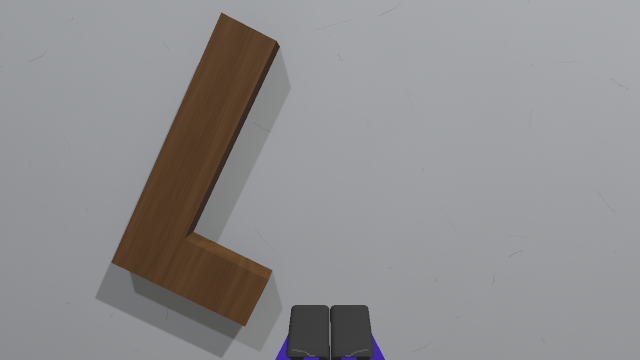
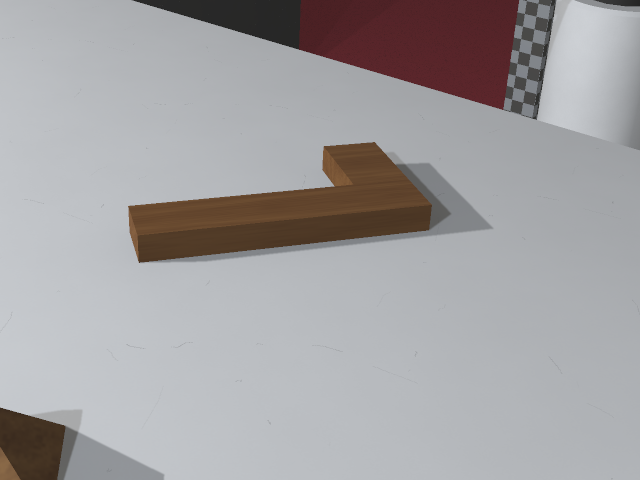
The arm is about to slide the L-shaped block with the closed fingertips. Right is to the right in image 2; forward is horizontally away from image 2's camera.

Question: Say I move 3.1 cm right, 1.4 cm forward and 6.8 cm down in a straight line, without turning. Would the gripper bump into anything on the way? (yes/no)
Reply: no
